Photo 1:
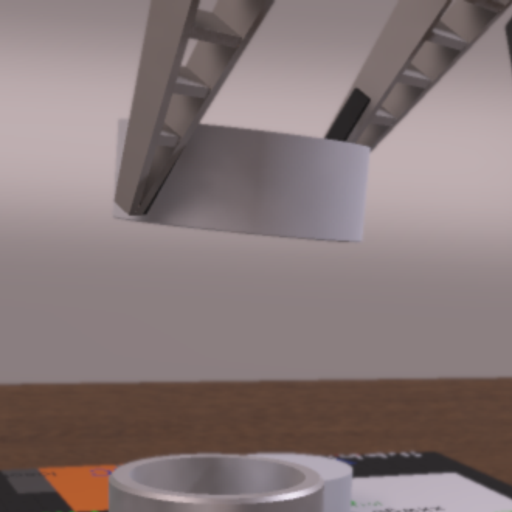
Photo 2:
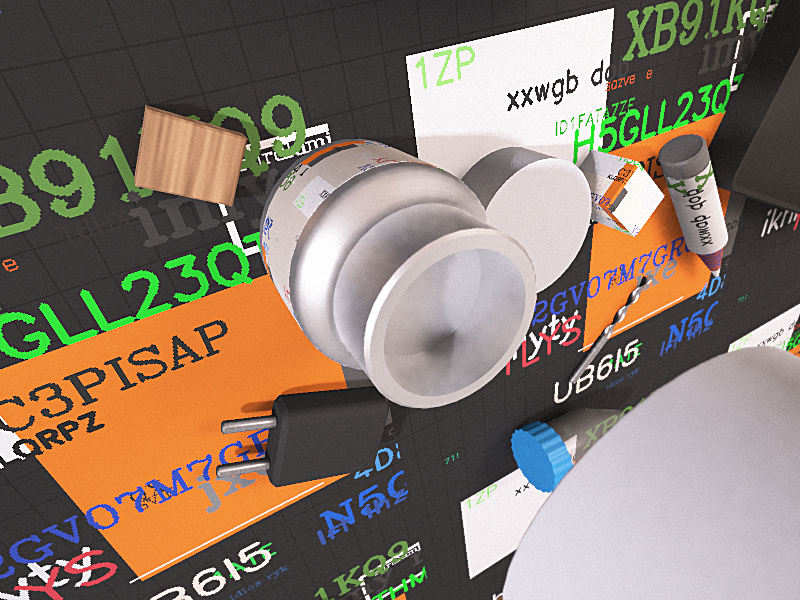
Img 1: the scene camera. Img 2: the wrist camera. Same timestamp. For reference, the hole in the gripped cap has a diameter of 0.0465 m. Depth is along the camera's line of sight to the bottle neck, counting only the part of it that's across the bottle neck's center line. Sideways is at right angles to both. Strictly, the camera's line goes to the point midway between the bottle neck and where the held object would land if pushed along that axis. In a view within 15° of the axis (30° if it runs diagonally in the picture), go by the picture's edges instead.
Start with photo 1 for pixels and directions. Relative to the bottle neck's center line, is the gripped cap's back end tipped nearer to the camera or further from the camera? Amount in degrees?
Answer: further, 1°

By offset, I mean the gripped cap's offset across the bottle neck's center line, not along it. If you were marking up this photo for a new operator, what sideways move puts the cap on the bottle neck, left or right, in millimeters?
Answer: Left, 2.9 mm

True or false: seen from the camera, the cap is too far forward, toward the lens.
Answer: True
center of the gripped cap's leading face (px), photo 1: (239, 229)
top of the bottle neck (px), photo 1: (218, 474)
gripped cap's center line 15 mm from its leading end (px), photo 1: (244, 157)
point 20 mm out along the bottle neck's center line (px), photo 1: (221, 383)
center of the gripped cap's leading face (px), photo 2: (659, 506)
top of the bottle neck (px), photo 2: (459, 327)
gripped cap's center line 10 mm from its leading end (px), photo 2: (729, 572)
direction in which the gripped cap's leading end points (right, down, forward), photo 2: [-0.42, -0.45, 0.79]
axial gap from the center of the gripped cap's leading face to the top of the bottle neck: 53.2 mm
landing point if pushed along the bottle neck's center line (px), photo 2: (449, 321)
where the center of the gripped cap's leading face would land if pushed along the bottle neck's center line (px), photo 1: (232, 476)

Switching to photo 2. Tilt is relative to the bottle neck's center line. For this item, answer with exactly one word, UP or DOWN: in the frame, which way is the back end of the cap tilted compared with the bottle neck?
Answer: DOWN
